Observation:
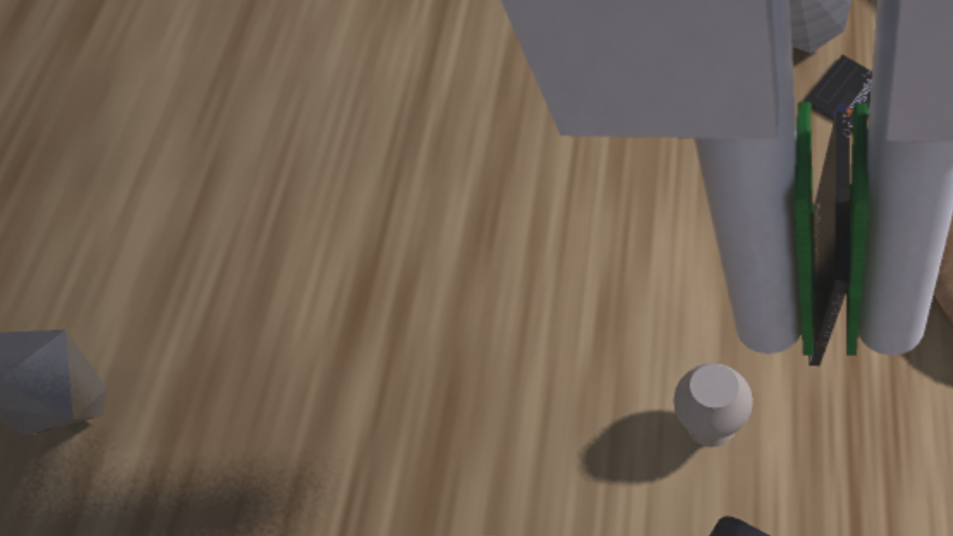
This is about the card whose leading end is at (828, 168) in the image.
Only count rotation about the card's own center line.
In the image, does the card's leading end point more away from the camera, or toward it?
Away
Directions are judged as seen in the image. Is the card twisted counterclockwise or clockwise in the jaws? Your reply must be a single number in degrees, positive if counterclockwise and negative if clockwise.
-10
